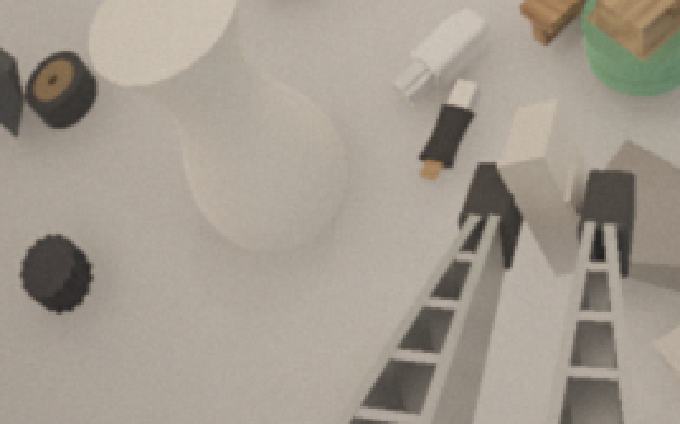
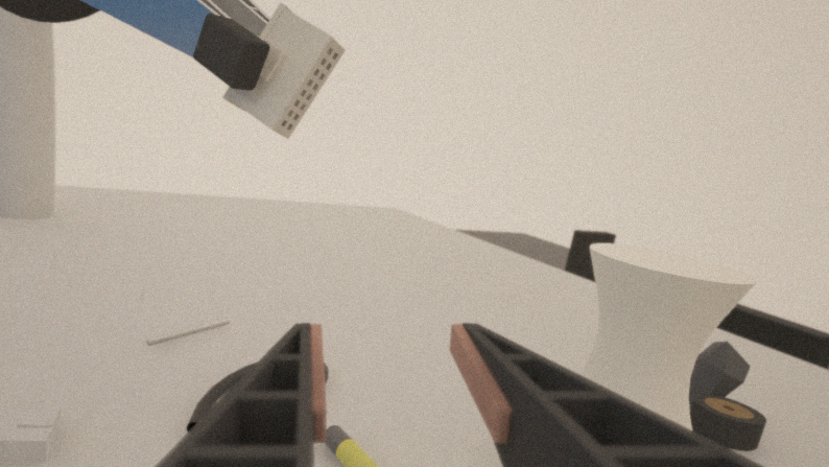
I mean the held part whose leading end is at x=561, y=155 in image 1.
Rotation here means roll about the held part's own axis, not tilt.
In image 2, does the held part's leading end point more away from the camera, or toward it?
Toward
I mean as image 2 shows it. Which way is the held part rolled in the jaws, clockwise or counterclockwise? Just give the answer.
Clockwise
